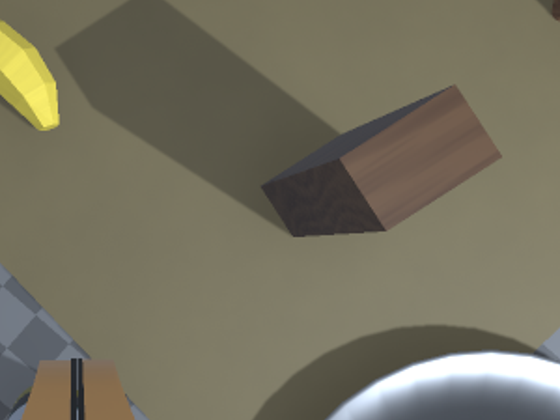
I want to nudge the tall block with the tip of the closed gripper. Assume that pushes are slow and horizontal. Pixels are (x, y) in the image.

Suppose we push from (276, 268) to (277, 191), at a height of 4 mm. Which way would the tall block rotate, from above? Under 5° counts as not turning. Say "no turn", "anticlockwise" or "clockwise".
clockwise
